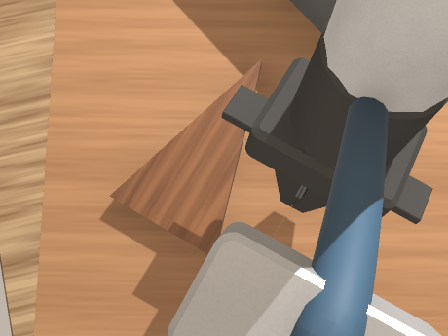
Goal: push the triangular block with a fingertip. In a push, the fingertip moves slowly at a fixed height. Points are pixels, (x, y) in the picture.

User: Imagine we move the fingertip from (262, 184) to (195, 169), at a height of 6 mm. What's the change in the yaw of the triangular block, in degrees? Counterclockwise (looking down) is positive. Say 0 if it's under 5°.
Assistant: 0
